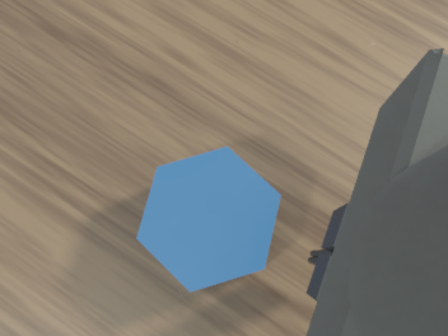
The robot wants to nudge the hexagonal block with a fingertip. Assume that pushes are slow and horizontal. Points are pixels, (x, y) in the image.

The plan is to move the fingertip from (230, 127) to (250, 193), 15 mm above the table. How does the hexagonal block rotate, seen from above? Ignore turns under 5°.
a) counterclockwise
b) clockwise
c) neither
b
